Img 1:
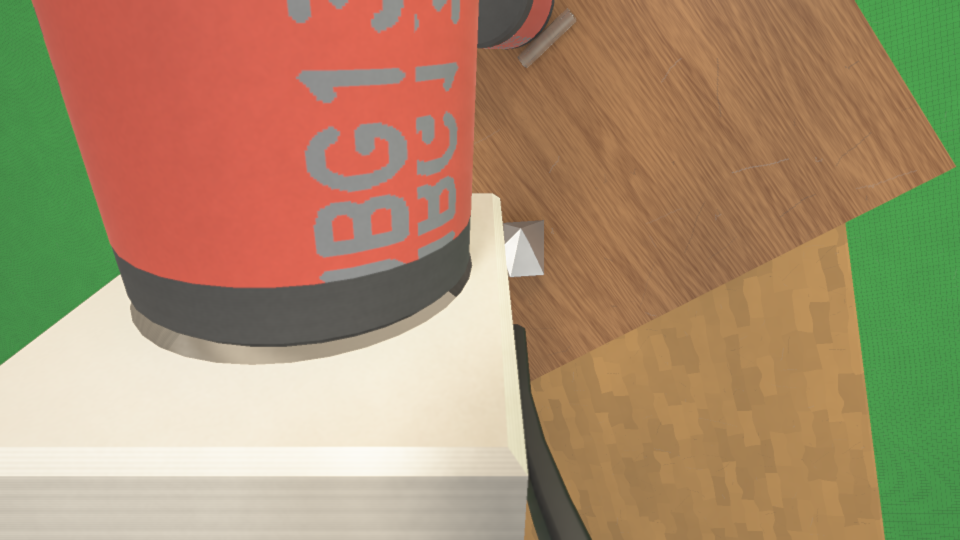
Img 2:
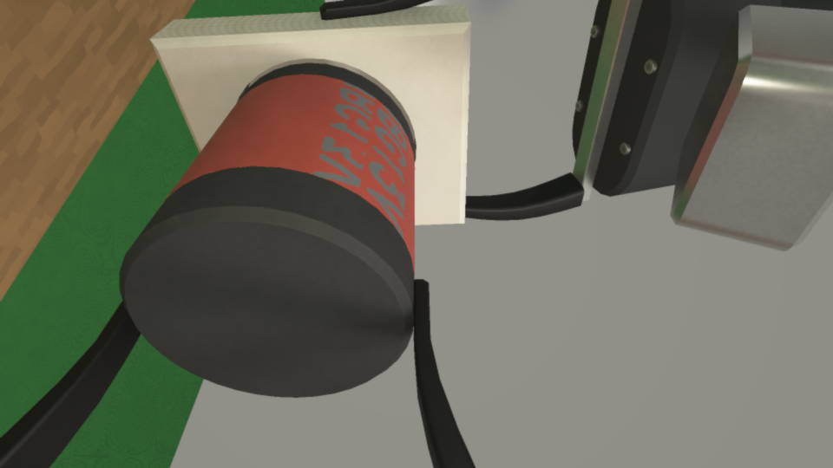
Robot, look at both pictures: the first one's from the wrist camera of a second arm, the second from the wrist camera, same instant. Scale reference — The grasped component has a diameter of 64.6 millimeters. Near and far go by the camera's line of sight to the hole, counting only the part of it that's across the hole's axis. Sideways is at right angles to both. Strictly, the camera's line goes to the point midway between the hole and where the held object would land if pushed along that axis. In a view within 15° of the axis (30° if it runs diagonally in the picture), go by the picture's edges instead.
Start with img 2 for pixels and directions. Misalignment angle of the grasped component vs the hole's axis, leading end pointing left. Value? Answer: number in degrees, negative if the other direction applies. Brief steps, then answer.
Leading end at (325, 151)
50 mm back along its center line: (296, 242)
If it were straight, that would be at (298, 248)
The difference has a component of 3.1 px left
At about 3.74 px/mm, that's 3.1 / 3.74 = 0.8 mm
Its tail end leans asin(0.8 / 50) = 1° that way, so its leading end points right
Answer: -1

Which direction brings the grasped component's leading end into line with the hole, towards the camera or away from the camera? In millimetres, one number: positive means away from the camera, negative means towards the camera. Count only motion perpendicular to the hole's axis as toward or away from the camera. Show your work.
Img 2: leading end at (325, 151), hole at (325, 149)
Img 1: leading end at (313, 259), hole at (314, 265)
Let g be the gap along the axis, d the offset away from img 2's camera, and s the offset to the right in img 2
s ≈ 0.0 mm
In img 2 it looks 0.8 mm out along the axis: 0.55 g + 0.84 d = 0.8
In img 1 it looks 1.3 mm out along the axis: 0.9 g + 0.3 d - 0.32 s = 1.3
Solving: g = 1.4 mm, d = 0.0 mm
Answer: 0.0

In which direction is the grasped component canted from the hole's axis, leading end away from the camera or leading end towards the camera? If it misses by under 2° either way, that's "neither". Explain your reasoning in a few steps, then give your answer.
If it were straight, the grasped component would be seen about 34° from end-on
It's seen about 31° from end-on
Its tail end leans 34 - 31 = 3° towards the camera, so its leading end points away from the camera
Answer: Away
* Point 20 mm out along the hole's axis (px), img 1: (298, 171)
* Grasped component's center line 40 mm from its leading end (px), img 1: (287, 49)
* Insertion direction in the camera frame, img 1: [0.00, 0.89, 0.47]
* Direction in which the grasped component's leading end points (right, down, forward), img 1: [-0.04, 0.88, 0.47]
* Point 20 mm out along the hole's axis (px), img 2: (316, 181)
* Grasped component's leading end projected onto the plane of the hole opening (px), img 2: (325, 149)
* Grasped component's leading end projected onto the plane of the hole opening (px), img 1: (314, 265)

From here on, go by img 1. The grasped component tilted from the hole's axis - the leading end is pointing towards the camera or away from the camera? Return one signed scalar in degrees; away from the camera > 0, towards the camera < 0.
1
